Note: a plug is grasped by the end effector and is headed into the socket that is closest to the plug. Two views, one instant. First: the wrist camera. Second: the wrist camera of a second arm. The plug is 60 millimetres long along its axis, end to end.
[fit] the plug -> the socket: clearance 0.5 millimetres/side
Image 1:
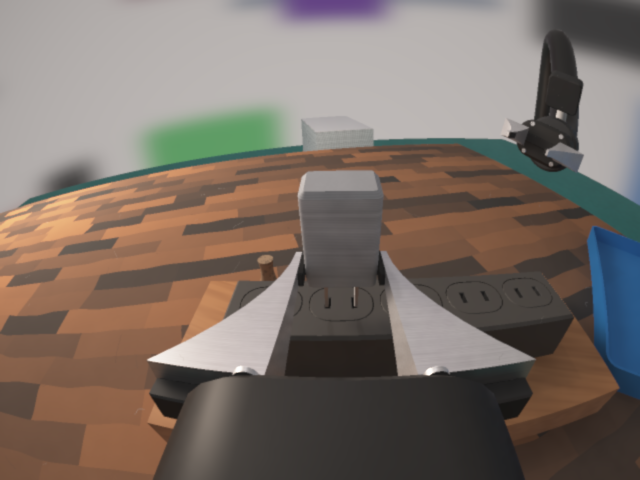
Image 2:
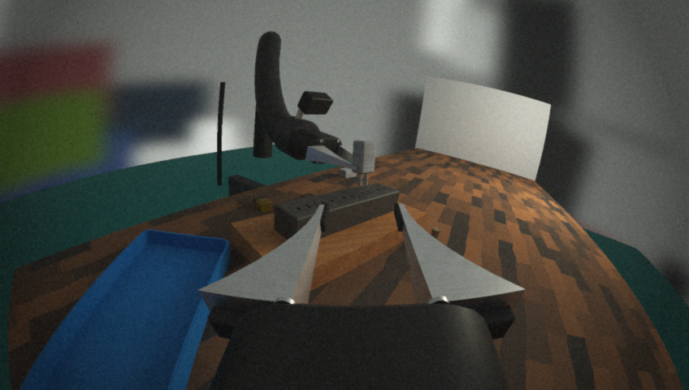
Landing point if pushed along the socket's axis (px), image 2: x=361, y=190
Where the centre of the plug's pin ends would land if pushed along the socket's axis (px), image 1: x=341, y=314

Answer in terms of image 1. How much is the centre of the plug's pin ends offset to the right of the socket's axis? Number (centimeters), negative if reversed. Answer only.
0.0
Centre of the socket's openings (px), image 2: x=365, y=192
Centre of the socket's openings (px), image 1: x=341, y=302
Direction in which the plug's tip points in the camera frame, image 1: [0.05, 0.79, 0.61]
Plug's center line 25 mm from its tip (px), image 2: x=363, y=166
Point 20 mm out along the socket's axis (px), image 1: x=341, y=269

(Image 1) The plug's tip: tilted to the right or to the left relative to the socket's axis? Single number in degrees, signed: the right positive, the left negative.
0
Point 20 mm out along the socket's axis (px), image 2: x=368, y=178

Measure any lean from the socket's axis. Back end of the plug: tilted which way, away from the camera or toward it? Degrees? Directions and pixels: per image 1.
Toward the camera, 7°

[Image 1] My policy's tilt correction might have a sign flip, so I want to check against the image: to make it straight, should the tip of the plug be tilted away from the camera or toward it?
The tip should be tilted toward the camera.
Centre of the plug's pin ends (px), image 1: x=341, y=302
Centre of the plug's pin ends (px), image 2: x=362, y=185
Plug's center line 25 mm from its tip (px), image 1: x=341, y=260

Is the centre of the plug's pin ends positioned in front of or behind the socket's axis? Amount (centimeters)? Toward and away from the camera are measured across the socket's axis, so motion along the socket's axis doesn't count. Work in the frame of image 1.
0.8 cm in front

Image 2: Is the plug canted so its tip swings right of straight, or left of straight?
Right

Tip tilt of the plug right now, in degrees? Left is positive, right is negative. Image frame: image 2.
-5°
